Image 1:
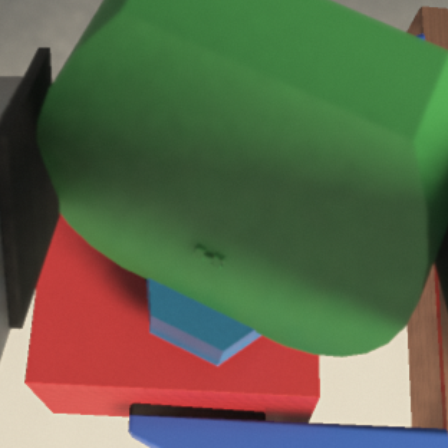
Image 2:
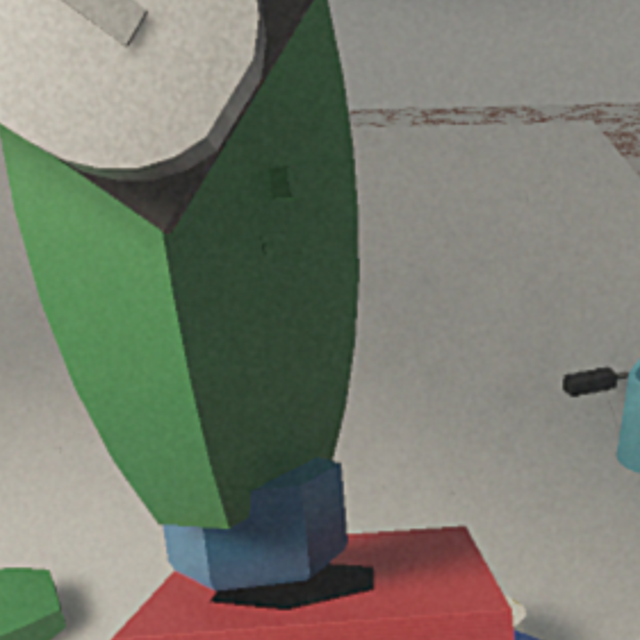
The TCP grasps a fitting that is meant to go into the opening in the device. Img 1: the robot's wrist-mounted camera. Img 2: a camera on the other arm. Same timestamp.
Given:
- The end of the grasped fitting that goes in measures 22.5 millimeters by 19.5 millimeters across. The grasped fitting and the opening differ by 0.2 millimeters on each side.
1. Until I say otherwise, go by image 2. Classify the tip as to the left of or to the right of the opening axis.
Left
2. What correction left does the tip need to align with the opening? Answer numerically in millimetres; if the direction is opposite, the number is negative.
-4.1
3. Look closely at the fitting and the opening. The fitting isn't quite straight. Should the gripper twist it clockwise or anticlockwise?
anticlockwise
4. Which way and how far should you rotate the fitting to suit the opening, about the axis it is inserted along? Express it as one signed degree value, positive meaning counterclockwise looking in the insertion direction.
+22°
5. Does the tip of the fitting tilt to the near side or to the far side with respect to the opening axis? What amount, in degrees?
5 deg to the far side
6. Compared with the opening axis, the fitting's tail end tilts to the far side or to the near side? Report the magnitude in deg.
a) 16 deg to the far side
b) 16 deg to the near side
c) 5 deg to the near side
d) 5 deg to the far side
c
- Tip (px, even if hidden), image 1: (210, 293)
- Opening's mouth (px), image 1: (212, 273)
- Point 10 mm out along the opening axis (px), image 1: (211, 254)
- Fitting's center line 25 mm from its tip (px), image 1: (224, 243)
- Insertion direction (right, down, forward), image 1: [0.04, 0.45, 0.89]
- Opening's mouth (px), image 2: (295, 583)
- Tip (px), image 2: (260, 559)
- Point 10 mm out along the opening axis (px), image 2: (288, 506)
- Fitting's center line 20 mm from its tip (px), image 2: (241, 402)
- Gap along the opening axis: 3.4 mm
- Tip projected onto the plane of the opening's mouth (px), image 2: (263, 585)
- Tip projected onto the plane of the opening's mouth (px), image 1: (210, 299)
